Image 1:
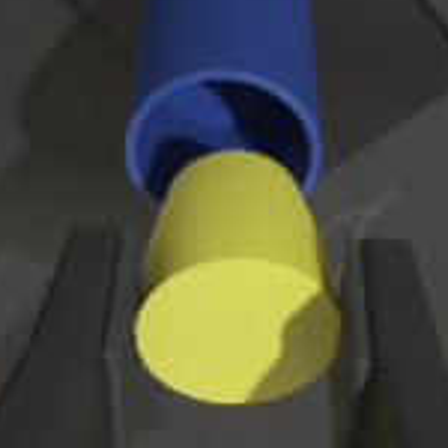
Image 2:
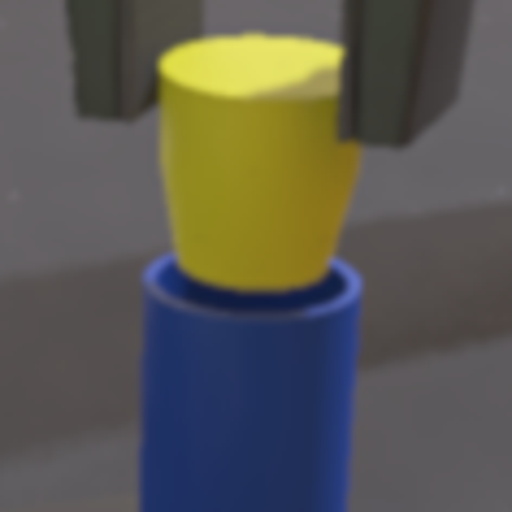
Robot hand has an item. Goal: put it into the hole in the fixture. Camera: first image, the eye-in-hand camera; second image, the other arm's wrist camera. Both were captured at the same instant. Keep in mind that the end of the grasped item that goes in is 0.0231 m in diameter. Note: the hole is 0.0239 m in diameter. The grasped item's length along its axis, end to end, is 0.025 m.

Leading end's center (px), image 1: (233, 206)
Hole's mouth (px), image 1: (223, 157)
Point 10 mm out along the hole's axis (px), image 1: (221, 202)
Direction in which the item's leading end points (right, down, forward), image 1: [-0.05, -0.73, 0.69]
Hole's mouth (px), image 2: (251, 280)
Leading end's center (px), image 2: (252, 261)
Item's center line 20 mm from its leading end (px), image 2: (263, 105)
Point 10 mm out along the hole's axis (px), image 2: (254, 204)
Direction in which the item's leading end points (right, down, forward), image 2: [0.04, 0.92, 0.40]
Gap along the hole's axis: 4 mm
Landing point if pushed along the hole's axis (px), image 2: (250, 294)
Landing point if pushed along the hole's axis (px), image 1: (234, 186)
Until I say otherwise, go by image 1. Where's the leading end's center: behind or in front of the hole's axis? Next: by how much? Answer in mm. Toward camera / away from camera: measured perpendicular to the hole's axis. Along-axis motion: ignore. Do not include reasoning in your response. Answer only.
Behind, 5 mm
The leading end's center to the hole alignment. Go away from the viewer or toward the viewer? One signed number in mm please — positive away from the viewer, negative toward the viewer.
-5
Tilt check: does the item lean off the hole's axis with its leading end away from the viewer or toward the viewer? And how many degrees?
Toward, 1°
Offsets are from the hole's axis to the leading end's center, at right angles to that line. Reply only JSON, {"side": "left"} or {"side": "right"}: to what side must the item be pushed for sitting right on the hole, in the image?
{"side": "left"}
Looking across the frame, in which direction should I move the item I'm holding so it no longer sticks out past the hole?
To the left.
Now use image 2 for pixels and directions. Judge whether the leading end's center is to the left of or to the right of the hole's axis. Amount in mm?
0 mm
